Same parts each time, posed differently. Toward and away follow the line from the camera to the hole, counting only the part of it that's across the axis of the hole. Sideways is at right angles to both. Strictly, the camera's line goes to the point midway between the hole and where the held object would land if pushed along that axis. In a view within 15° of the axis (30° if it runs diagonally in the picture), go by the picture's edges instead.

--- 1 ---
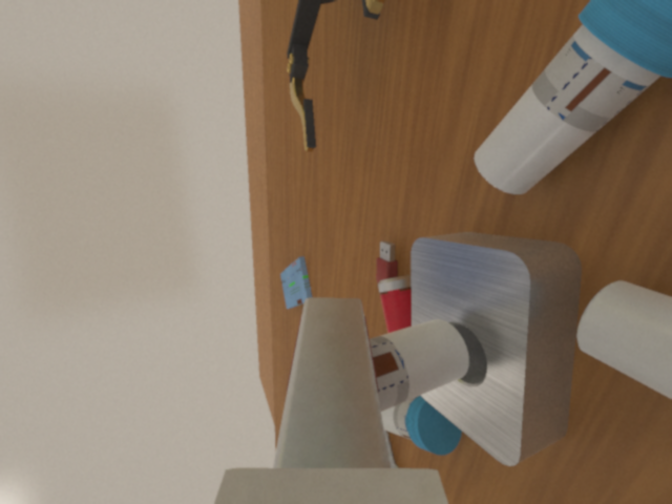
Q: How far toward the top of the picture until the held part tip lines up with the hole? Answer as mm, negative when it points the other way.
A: -3.8

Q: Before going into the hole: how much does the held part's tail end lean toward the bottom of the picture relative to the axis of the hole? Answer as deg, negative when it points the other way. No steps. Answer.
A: 1

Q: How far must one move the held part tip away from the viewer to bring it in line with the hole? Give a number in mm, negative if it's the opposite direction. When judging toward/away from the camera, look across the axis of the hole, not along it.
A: 4.0

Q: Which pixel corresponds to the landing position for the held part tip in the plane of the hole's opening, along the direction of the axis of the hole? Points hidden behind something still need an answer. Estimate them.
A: (462, 343)

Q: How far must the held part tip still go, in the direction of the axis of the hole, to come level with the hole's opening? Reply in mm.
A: 9.0 mm

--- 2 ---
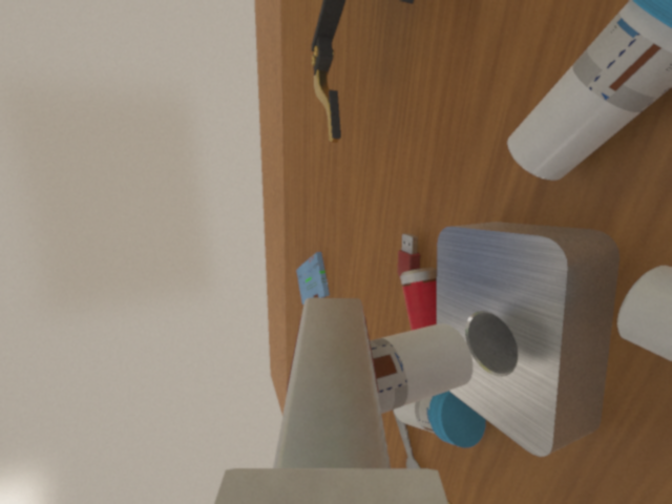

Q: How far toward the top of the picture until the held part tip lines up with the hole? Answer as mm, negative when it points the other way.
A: -0.2

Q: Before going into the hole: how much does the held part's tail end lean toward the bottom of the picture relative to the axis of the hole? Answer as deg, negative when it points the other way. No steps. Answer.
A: 0

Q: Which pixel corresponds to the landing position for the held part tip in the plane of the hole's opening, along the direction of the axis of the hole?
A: (489, 342)

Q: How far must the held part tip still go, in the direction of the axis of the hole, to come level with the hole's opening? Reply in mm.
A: 20.3 mm

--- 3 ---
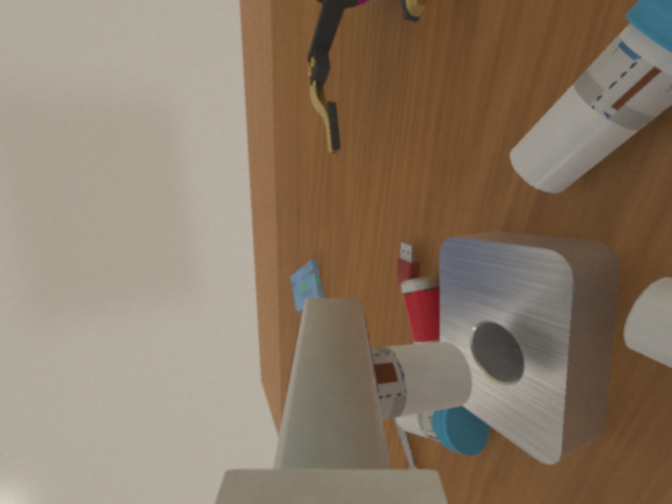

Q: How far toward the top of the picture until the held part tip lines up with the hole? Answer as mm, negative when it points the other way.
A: 1.7

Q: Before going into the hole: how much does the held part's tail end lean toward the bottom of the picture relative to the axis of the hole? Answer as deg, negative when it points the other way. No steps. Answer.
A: -9

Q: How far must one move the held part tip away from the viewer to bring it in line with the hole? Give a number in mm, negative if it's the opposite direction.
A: -1.8

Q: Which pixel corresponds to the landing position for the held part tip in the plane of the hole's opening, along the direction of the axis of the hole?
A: (493, 357)

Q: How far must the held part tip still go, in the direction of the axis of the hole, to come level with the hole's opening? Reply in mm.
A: 24.5 mm

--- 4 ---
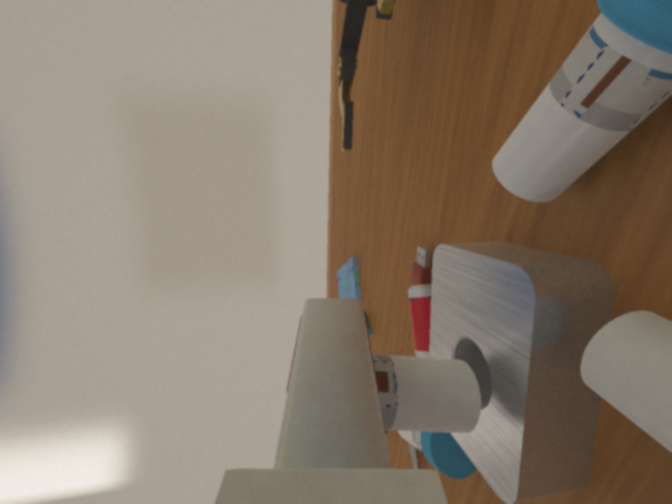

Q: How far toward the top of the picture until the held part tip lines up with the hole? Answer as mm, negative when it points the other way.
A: 7.8

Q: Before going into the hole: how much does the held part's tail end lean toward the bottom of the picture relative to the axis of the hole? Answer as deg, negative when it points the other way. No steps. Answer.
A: -9

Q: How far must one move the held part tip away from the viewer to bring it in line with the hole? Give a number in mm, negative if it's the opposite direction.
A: 6.2

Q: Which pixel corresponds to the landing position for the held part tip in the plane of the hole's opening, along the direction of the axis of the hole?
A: (484, 392)

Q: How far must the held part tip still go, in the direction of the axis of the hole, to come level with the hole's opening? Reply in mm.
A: 8.4 mm

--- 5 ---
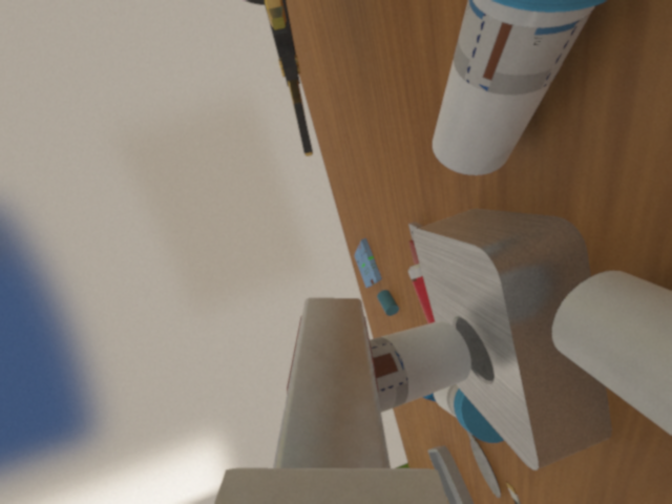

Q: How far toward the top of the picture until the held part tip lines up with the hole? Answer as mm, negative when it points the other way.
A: -2.6

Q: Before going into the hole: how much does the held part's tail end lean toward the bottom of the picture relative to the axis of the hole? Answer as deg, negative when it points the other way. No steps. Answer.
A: -2

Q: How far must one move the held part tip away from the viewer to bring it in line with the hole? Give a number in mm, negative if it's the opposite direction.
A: -3.2

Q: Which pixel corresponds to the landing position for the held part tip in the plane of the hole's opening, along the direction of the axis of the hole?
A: (466, 344)

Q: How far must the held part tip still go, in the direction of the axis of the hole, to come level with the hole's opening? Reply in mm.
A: 7.6 mm

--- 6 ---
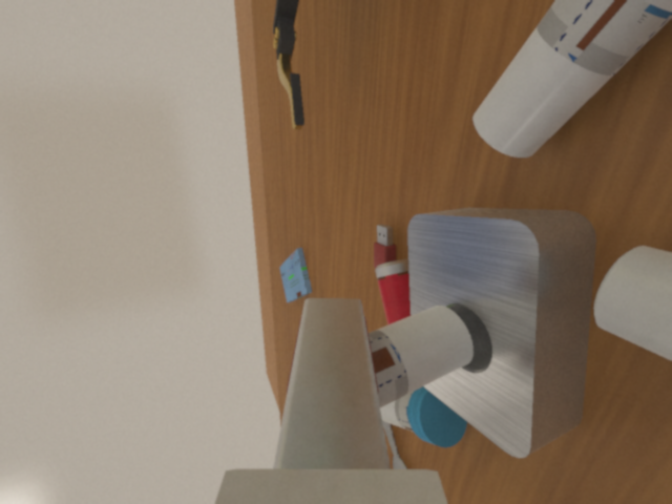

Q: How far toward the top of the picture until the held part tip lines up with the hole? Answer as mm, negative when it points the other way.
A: -2.7

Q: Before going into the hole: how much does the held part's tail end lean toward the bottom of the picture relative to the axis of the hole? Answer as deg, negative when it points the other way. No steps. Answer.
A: 5

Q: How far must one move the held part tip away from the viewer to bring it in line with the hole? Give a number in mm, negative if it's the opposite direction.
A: -1.4

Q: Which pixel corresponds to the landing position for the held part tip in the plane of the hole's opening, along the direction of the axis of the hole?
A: (458, 331)

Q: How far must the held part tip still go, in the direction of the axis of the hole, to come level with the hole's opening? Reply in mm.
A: 3.6 mm

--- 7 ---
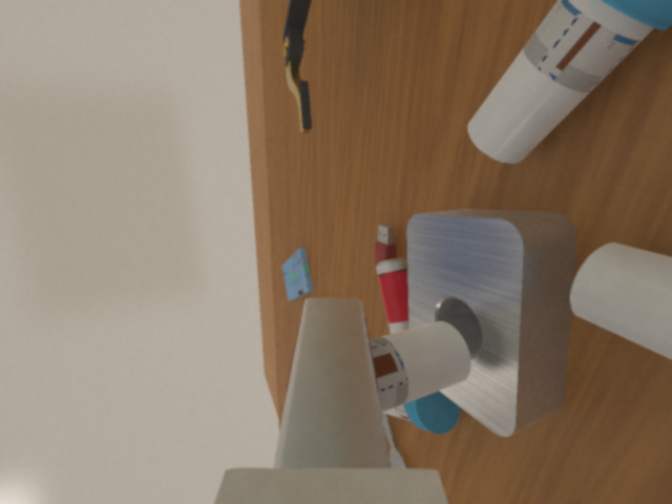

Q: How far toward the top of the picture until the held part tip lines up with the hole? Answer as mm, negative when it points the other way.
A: 7.8

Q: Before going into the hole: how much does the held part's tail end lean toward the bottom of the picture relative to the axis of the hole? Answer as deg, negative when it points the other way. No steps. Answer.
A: 0

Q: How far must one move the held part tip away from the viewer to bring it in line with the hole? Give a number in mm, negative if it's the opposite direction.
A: 0.9

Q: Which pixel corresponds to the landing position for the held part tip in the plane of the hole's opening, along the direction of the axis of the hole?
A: (465, 345)

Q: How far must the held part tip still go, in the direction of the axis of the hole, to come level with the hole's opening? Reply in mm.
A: 8.7 mm

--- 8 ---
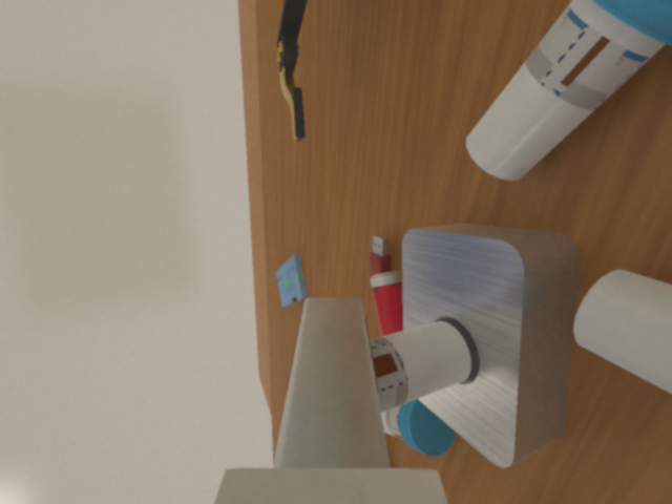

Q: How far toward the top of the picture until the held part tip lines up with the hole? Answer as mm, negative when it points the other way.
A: 0.0

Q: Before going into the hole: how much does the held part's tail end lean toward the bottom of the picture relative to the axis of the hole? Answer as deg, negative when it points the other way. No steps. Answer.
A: 0

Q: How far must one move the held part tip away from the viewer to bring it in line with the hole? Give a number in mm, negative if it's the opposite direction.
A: 0.0

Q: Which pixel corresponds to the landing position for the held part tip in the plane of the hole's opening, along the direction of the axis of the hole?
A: (452, 349)

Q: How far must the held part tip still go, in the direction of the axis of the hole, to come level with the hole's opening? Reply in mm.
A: 1.8 mm
